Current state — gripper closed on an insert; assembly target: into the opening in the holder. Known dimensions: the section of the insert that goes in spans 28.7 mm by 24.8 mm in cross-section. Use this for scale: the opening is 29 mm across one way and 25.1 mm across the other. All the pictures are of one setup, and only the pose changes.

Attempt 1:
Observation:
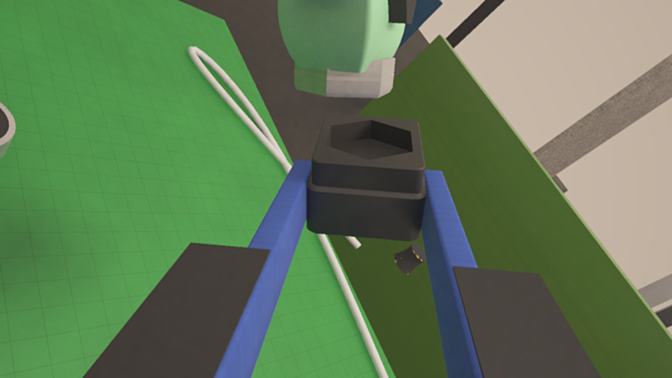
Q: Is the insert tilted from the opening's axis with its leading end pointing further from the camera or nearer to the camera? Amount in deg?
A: nearer, 11°

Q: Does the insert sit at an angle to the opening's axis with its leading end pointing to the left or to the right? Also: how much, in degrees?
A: left, 1°

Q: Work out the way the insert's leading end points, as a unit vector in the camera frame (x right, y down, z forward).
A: [-0.05, 0.94, 0.34]

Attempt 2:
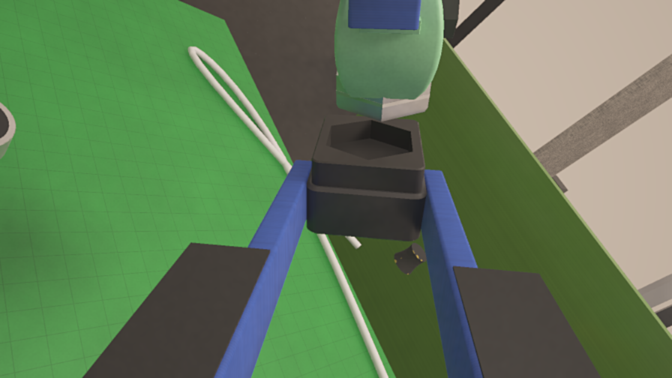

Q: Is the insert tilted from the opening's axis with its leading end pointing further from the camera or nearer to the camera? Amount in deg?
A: further, 6°

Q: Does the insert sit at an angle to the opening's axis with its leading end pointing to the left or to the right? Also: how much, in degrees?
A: right, 1°

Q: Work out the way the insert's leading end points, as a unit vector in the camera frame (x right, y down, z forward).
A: [-0.01, 0.80, 0.60]

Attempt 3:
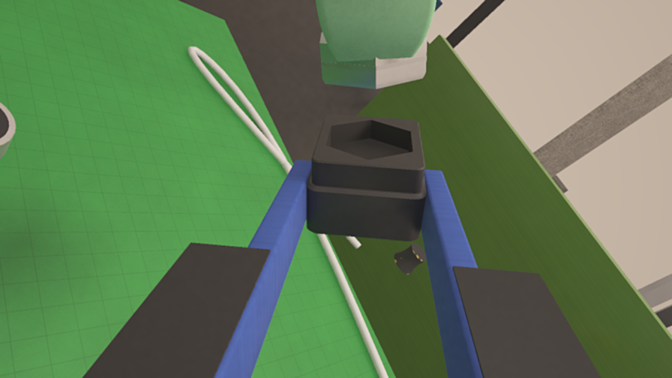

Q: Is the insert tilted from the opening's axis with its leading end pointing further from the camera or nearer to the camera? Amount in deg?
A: nearer, 2°

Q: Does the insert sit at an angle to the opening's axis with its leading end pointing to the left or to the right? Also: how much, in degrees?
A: right, 5°

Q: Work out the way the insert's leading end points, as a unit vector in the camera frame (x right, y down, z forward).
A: [0.06, 0.88, 0.48]

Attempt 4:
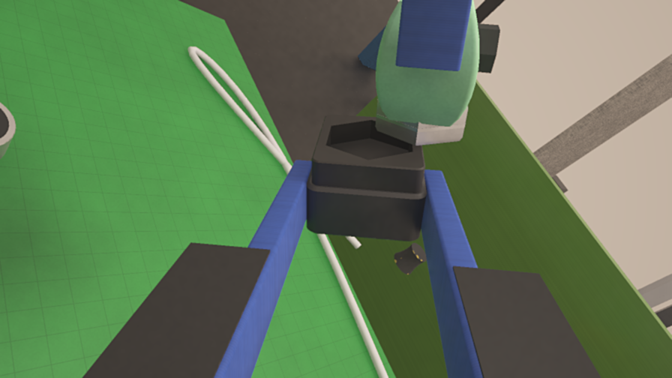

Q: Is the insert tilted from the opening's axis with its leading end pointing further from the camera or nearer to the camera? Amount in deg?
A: 0°

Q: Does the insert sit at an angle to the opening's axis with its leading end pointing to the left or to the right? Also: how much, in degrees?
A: 0°

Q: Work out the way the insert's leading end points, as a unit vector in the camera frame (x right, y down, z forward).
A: [-0.03, 0.85, 0.52]

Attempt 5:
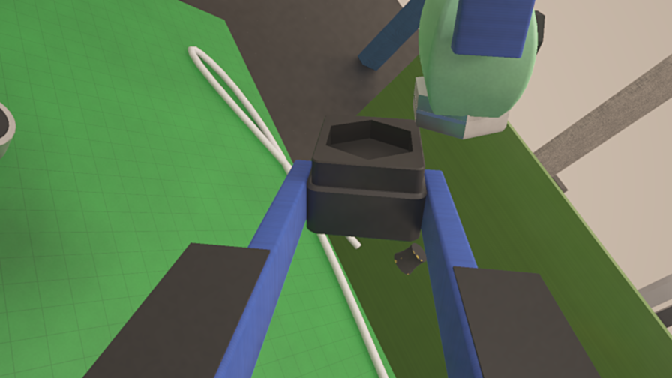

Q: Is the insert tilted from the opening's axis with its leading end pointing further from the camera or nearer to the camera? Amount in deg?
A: further, 1°

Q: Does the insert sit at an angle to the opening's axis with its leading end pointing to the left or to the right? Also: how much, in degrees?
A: right, 1°

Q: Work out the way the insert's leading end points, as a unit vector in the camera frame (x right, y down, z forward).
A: [-0.01, 0.85, 0.53]

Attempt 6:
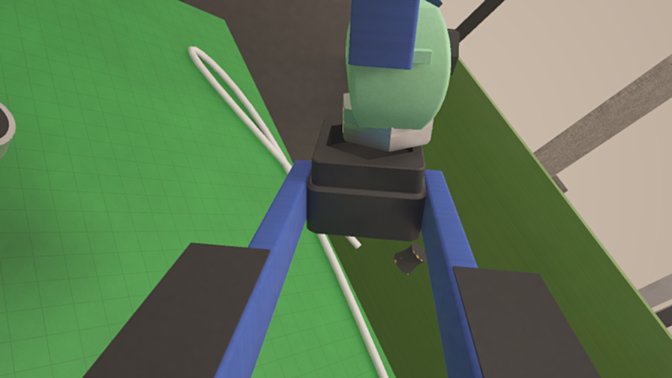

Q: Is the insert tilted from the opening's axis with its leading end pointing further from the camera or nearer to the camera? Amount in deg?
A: nearer, 3°

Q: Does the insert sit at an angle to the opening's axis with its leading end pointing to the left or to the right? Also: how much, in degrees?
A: 0°

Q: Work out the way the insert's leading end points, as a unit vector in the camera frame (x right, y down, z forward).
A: [-0.04, 0.88, 0.47]

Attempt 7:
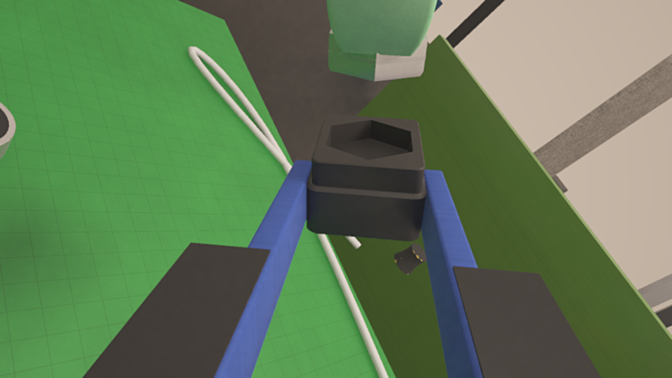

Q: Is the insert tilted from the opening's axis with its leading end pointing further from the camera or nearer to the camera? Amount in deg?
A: 0°

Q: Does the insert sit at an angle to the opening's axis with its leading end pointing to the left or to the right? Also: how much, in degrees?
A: 0°

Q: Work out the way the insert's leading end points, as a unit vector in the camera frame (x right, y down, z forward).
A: [-0.03, 0.86, 0.52]

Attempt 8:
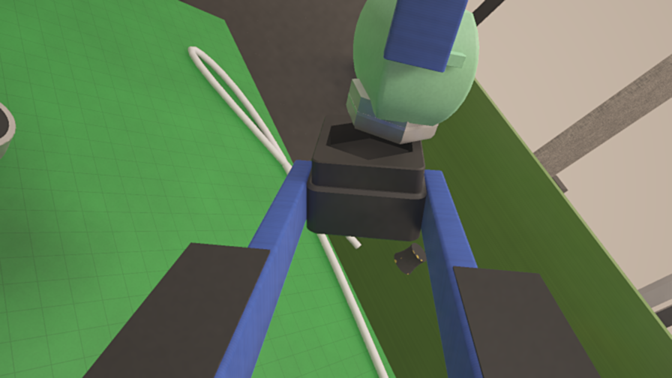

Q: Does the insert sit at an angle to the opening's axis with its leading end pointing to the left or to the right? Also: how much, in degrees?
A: left, 10°

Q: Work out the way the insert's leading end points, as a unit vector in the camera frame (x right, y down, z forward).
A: [-0.20, 0.83, 0.51]
